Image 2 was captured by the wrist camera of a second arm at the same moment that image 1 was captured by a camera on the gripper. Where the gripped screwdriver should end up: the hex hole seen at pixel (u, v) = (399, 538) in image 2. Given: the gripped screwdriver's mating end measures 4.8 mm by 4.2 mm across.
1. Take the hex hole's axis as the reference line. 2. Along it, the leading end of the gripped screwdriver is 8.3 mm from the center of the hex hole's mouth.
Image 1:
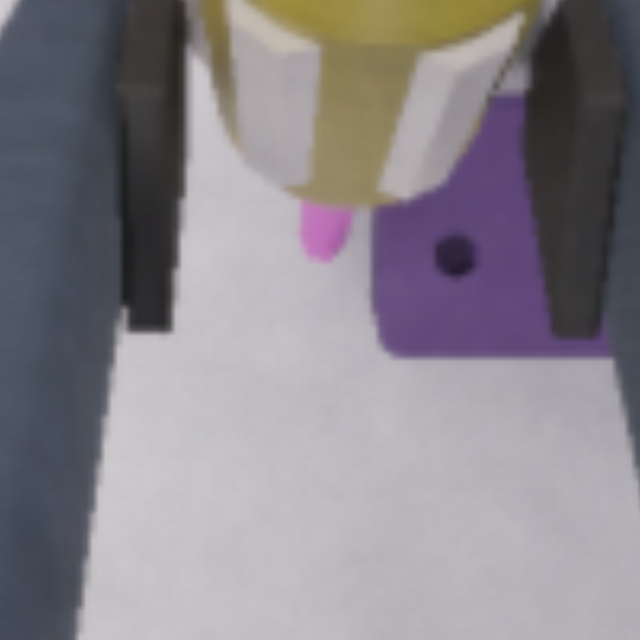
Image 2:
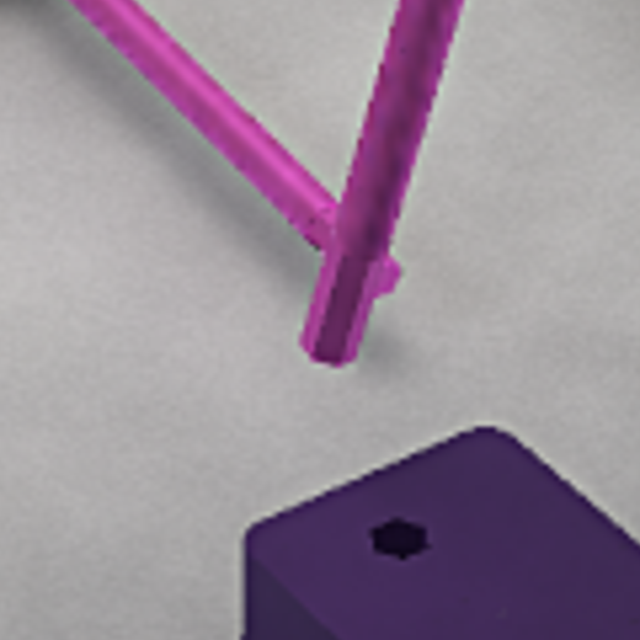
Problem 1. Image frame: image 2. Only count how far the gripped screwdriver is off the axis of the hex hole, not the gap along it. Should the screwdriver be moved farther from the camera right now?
No

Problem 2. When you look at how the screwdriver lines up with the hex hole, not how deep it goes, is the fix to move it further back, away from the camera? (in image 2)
No
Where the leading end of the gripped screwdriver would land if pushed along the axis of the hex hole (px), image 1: [320, 228]
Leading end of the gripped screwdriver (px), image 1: [322, 240]
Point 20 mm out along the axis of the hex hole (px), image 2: [412, 339]
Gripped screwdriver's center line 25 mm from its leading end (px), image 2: [409, 75]
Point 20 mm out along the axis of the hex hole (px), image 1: [473, 288]
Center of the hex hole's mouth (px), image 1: [456, 255]

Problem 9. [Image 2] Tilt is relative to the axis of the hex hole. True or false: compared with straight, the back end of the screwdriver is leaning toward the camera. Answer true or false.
false
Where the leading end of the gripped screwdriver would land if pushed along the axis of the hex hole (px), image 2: [323, 434]
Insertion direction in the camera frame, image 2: [-0.02, 0.71, 0.70]
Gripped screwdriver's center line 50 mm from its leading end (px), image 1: [337, 153]
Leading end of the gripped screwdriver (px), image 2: [326, 354]

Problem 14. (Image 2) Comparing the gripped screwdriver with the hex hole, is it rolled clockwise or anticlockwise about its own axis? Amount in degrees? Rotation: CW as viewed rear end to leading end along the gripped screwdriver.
Hard to tell from this view: probably between 4.0° clockwise and 28.0° anticlockwise. A closer look or another angle would help.

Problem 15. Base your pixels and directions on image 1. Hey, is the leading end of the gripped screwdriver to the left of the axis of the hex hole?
Yes
